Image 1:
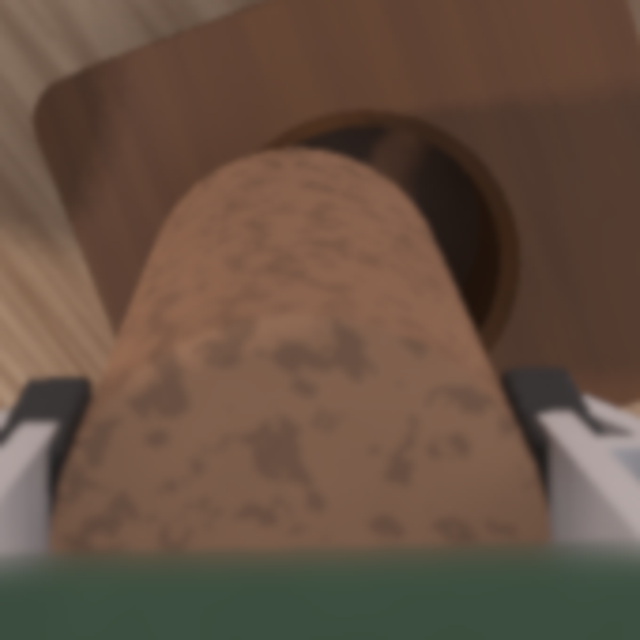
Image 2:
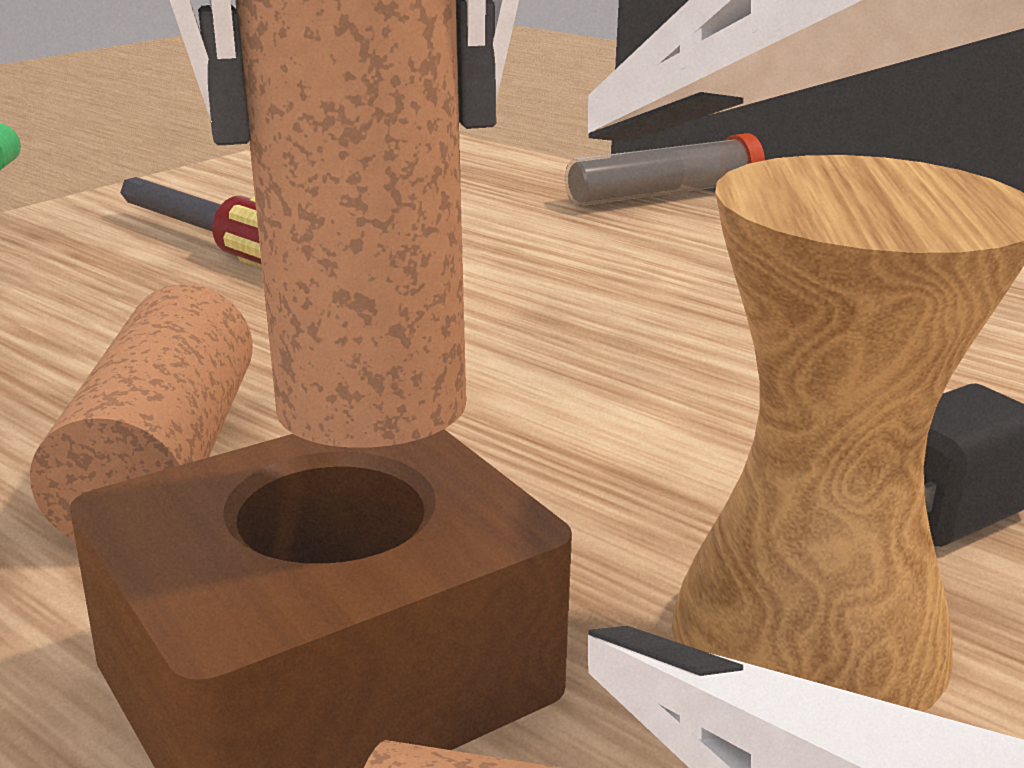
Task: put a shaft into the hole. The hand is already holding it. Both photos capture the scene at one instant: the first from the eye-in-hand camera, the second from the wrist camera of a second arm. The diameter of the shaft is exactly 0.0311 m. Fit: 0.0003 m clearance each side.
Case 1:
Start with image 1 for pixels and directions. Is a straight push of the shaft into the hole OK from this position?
Not yet. Shift the shaft 7.8 mm right. Then push it straight in.
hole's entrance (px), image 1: x=364, y=265
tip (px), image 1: x=295, y=297
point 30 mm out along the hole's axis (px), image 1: x=374, y=320
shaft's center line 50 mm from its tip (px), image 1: x=298, y=451
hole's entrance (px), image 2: x=330, y=503
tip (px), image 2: x=372, y=404
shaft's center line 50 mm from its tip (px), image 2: x=352, y=98
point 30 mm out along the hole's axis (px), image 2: x=320, y=342
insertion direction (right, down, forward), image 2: [-0.01, 0.90, 0.44]
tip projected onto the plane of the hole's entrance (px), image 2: x=376, y=497
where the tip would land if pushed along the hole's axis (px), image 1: x=296, y=266
